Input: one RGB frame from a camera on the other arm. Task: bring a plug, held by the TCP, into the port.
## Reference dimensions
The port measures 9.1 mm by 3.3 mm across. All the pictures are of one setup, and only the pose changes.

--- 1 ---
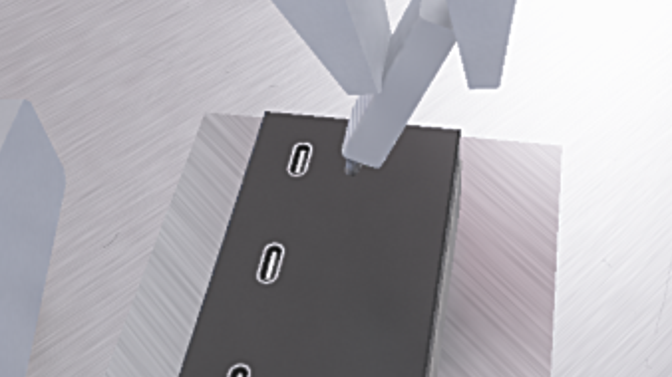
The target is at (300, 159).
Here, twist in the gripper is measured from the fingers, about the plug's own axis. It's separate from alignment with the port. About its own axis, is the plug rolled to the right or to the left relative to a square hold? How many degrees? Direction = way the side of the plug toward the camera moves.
left, 1°
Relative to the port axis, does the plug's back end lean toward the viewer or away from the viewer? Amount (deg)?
toward, 8°
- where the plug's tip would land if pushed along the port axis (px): (358, 238)

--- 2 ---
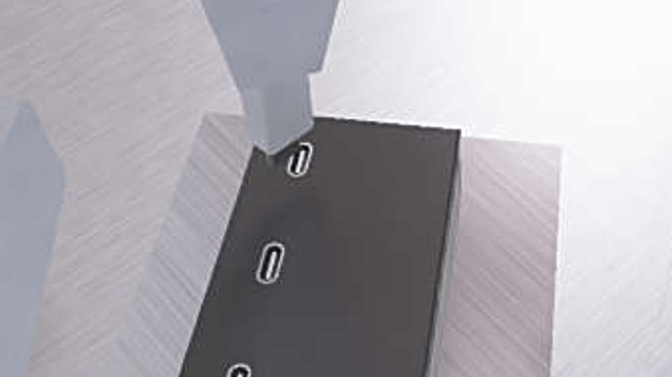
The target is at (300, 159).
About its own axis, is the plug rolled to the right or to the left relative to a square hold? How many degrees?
right, 27°
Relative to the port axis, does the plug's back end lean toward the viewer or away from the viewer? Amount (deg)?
away, 3°
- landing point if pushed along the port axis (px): (287, 178)

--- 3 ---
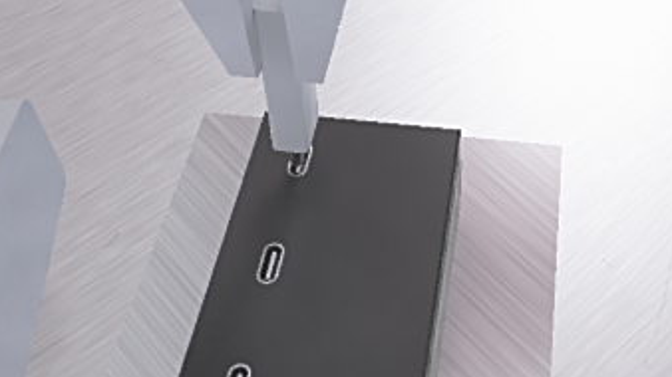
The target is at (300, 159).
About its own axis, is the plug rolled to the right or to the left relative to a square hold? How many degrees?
0°
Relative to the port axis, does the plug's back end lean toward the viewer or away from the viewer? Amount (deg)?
0°
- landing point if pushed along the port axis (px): (300, 159)

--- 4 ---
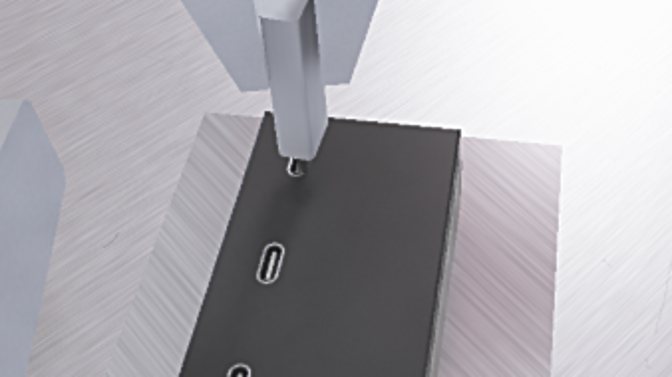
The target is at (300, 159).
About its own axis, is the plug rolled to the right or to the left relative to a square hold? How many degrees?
left, 19°
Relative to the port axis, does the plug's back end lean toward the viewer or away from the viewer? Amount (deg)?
0°
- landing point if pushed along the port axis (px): (306, 160)
